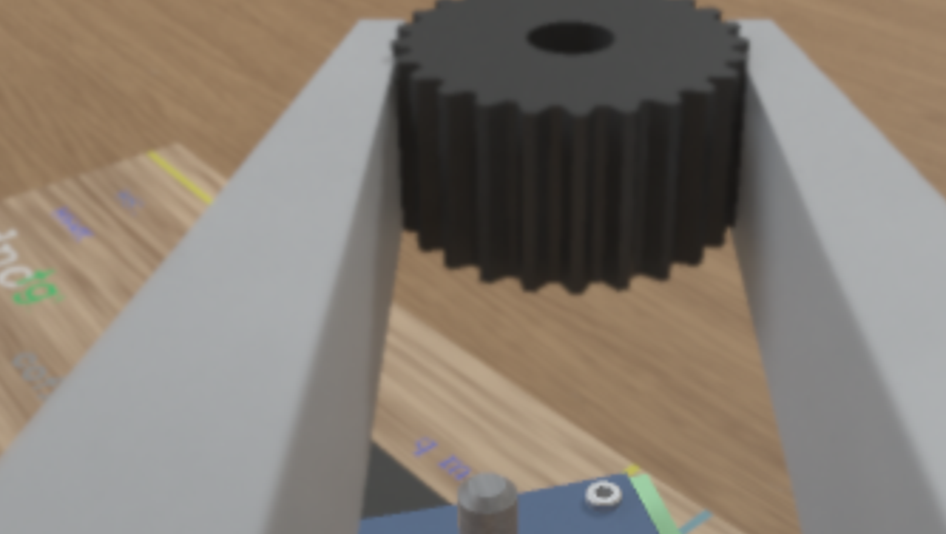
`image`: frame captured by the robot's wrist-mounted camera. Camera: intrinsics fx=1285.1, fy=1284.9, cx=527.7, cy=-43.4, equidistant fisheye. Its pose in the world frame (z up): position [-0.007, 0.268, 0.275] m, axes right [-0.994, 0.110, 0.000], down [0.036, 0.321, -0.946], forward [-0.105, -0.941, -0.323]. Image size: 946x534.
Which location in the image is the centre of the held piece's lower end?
x=568, y=202
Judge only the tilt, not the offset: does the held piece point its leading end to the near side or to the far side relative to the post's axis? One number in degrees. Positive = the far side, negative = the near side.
-0.4
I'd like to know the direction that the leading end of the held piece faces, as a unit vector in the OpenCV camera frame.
[0.00, 0.95, 0.32]
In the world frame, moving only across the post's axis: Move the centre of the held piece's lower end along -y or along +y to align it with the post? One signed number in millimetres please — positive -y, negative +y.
-4.3
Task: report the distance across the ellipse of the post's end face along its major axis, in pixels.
37
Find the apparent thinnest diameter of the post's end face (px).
25
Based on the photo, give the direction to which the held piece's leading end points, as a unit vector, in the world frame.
[0.00, 0.01, -1.00]
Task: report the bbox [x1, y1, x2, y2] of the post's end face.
[468, 472, 505, 497]
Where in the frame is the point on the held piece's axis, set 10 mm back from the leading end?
x=569, y=109
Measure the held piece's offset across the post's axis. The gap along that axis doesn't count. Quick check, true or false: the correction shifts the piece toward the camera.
True
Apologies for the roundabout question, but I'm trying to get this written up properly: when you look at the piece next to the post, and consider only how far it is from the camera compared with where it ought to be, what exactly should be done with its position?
Move it closer to the camera
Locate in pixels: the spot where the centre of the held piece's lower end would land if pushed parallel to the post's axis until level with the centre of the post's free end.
x=563, y=453
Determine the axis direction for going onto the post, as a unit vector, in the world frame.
[0.00, 0.00, -1.00]
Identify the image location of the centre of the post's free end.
x=487, y=484
